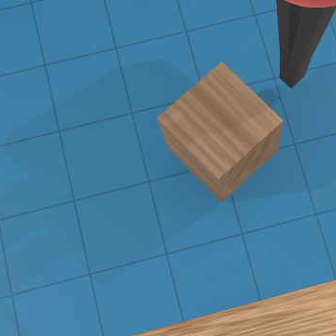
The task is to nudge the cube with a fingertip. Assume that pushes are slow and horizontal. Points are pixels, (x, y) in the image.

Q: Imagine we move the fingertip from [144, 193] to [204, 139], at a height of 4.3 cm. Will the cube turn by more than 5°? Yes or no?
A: No
